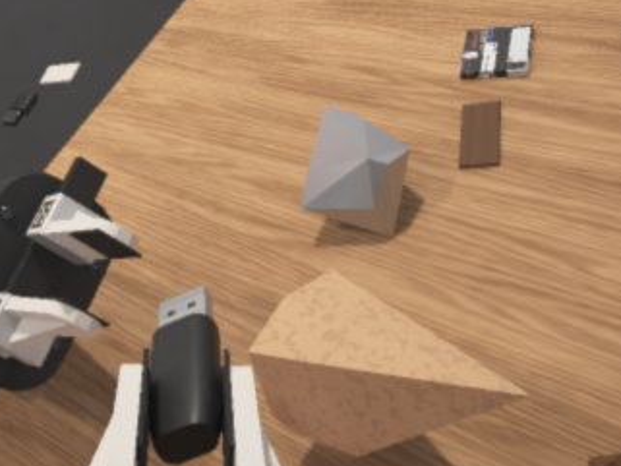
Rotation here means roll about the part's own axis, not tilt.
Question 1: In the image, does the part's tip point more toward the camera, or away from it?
away
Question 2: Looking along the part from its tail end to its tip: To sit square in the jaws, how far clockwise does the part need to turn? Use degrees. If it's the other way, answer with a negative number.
28
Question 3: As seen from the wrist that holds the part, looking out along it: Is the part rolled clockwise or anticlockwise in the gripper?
anticlockwise
